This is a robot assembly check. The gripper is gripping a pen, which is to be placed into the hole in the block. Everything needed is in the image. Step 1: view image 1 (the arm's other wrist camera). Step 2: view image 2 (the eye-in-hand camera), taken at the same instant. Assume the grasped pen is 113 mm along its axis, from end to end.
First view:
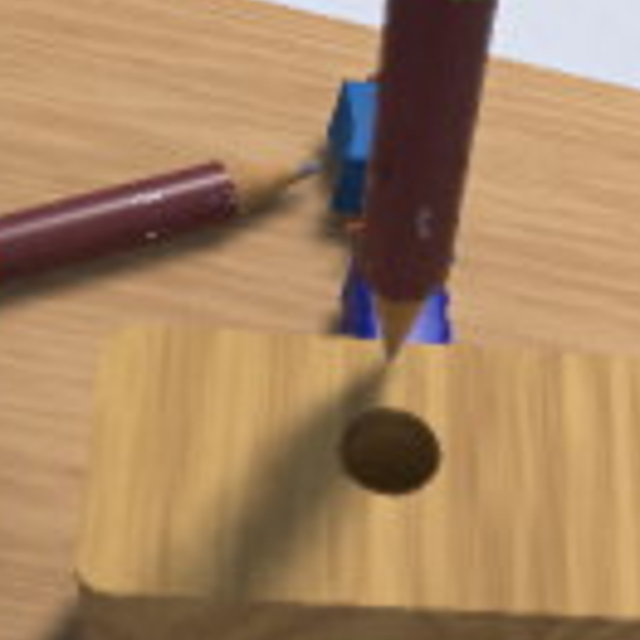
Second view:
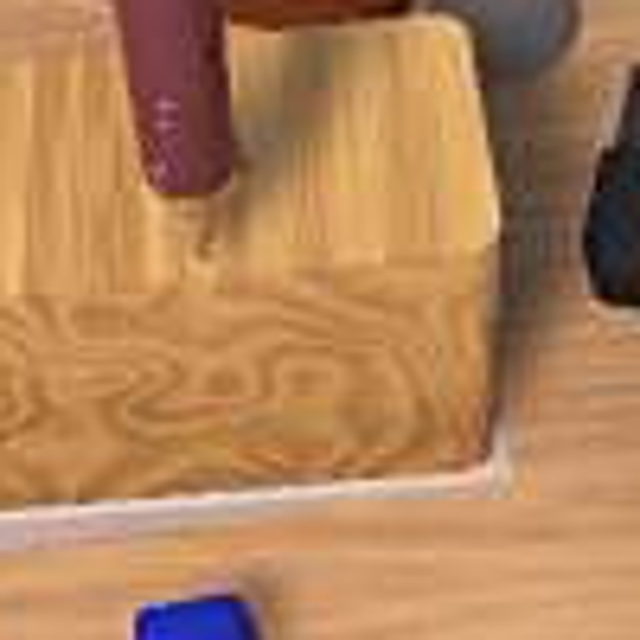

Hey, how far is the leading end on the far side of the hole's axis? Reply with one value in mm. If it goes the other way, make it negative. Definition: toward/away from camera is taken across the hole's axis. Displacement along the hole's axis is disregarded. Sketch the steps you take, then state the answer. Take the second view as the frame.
The second view: leading end at [202, 259], hole at [198, 167]
The first view: leading end at [390, 356], hole at [389, 451]
Let g be the gap along the axis, d the offset away from the second view's camera, and s the offset to the right in the second view
s ≈ -1.5 mm
In the second view it looks -10.1 mm out along the axis: 0.61 g + 0.8 d = -10.1
In the first view it looks 10.8 mm out along the axis: 0.53 g - 0.81 d - 0.24 s = 10.8
Solving: g = 0.2 mm, d = -12.8 mm
Answer: -12.8

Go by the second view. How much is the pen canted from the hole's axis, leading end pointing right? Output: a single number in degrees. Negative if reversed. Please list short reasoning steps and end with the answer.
Leading end at [202, 259]
30 mm back along its center line: [178, 83]
If it were straight, that would be at [168, 89]
The difference has a component of 11.1 px right
At about 10.22 px/mm, that's 11.1 / 10.22 = 1.1 mm
Its back end leans asin(1.1 / 30) = 2° that way, so its leading end points left
Answer: -2
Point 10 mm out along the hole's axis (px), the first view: [400, 402]
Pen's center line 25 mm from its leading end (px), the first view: [409, 225]
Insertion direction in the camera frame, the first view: [-0.14, 0.58, 0.80]
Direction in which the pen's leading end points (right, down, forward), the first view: [-0.11, 0.57, 0.81]
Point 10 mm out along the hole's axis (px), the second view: [188, 114]
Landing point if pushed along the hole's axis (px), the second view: [203, 260]
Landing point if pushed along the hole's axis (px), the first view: [390, 357]
